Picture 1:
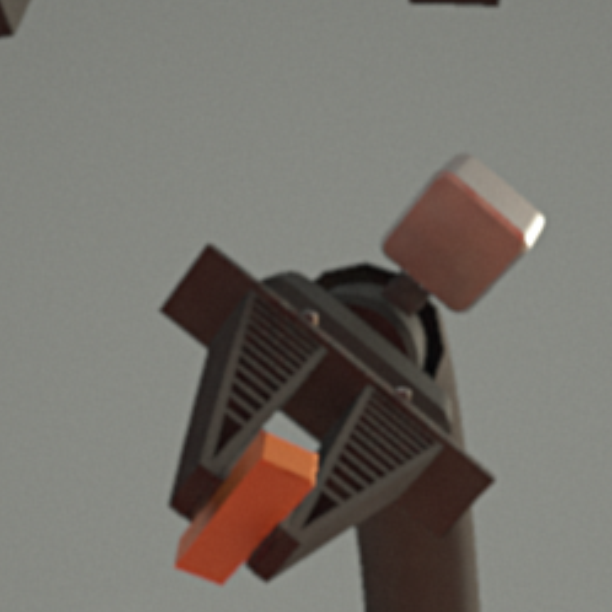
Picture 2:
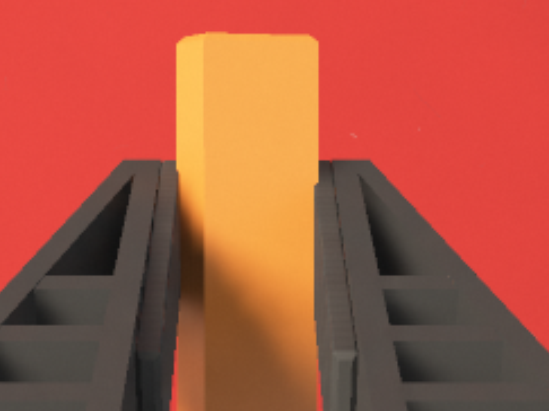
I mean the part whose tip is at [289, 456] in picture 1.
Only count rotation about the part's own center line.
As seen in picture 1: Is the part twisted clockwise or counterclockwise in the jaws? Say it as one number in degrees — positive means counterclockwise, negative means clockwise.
21
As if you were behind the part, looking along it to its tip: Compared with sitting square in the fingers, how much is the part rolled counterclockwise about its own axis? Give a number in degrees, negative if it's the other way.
-21
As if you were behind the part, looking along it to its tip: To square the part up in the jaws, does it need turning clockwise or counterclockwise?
counterclockwise
